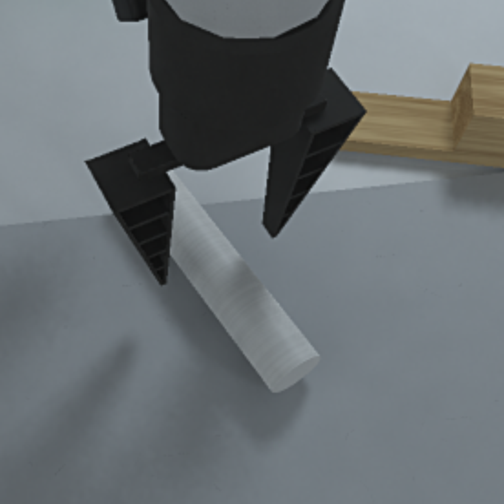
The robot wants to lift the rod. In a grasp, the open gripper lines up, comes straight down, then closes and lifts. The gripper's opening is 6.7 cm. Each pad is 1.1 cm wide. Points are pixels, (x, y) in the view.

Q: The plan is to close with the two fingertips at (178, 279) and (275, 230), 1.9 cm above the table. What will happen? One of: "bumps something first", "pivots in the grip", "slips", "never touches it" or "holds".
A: holds
